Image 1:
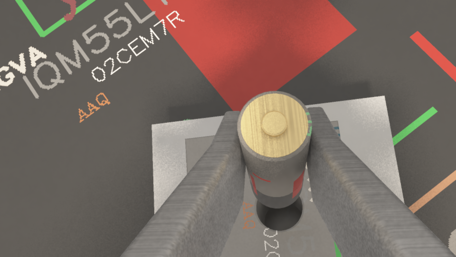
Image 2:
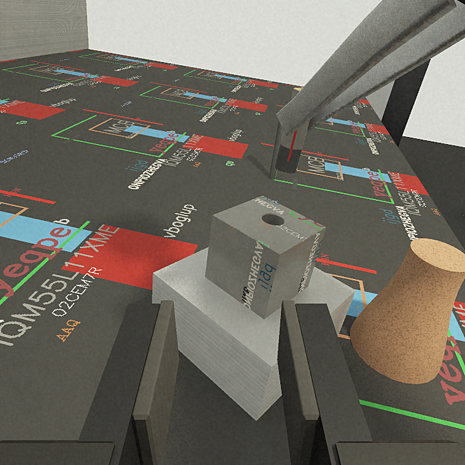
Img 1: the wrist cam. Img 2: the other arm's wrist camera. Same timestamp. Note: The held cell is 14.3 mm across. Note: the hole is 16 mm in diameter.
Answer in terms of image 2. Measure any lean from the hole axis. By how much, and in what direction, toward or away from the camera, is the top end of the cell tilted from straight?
3° away from the camera

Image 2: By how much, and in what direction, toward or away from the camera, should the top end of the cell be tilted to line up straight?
3° toward the camera

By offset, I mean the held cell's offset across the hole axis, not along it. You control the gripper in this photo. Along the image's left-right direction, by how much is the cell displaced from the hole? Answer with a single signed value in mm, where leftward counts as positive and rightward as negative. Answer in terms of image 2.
-0.8 mm

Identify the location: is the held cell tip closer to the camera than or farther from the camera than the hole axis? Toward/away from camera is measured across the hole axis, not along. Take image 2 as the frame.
farther
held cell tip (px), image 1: (276, 183)
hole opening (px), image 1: (279, 207)
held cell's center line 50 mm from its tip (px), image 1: (274, 124)
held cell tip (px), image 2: (285, 169)
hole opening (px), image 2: (273, 219)
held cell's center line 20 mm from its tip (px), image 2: (292, 139)
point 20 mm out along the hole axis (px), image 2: (278, 193)
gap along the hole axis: 37.1 mm
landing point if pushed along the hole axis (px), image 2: (274, 218)
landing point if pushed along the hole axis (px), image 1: (283, 206)

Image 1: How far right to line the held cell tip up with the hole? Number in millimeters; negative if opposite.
-1.5

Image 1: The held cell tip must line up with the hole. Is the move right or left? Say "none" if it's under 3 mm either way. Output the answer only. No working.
none

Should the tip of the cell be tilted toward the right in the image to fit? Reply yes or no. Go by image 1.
yes

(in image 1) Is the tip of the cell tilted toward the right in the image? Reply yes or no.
no
